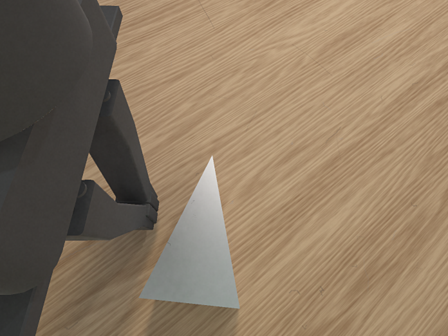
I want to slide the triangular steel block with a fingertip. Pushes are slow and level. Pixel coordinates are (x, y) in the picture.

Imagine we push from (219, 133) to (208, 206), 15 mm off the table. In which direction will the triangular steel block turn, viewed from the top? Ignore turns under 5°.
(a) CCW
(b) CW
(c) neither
c
